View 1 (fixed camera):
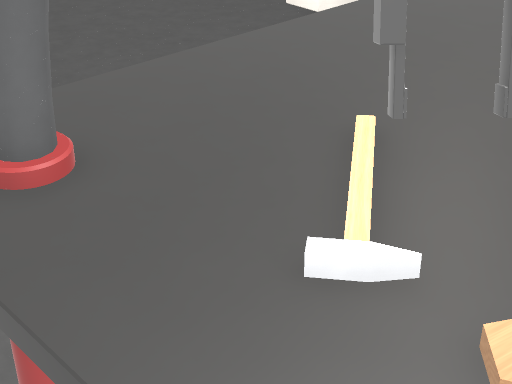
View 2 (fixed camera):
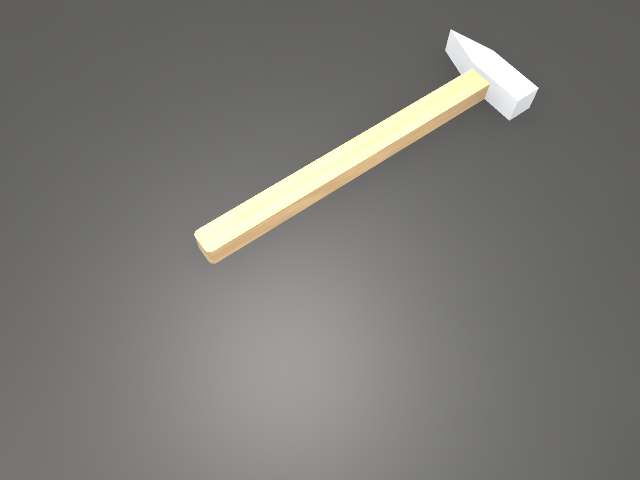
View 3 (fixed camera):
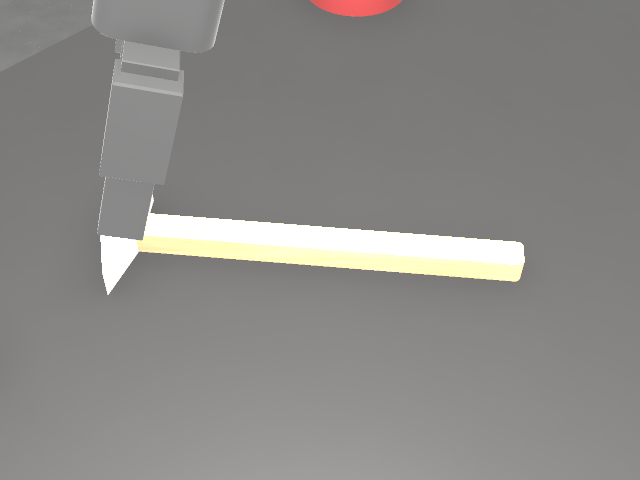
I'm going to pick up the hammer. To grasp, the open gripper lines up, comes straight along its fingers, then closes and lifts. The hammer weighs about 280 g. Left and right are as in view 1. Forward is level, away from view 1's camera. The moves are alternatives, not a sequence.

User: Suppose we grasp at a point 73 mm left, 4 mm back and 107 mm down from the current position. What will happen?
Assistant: It's held firmly, and lifts cleanly.

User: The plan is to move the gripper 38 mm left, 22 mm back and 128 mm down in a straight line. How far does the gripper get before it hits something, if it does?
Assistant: About 100 mm

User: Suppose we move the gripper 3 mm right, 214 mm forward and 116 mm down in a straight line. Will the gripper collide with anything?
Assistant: Yes.

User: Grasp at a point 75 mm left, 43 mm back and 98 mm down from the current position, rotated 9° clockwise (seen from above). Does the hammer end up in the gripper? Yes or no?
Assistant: No

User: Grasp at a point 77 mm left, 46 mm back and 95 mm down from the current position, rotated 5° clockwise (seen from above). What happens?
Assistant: The fingers miss it, and close on air.

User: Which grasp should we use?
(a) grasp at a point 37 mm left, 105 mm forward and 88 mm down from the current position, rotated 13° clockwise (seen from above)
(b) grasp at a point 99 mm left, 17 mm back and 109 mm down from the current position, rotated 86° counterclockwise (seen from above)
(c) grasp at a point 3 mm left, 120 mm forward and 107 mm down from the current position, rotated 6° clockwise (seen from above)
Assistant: (b)

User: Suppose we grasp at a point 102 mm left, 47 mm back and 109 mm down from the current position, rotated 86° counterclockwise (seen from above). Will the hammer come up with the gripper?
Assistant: No.
